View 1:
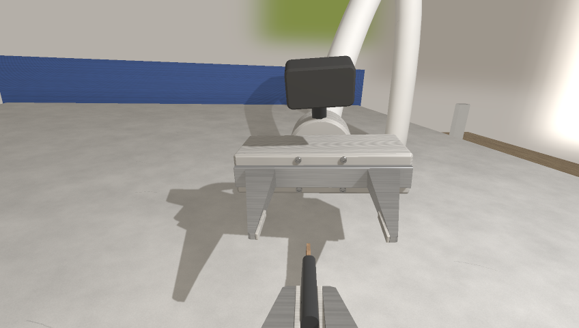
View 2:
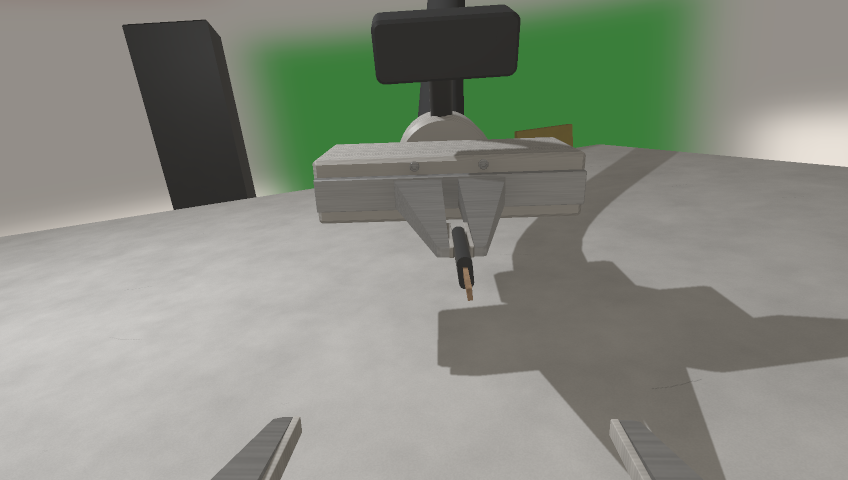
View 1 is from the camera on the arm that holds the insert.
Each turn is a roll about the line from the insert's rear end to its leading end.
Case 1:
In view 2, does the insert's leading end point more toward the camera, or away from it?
Toward
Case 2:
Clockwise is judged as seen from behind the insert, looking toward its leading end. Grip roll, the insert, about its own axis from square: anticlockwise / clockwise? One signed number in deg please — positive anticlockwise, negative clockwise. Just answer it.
-5
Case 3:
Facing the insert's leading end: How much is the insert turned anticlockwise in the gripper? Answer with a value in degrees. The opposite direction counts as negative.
5
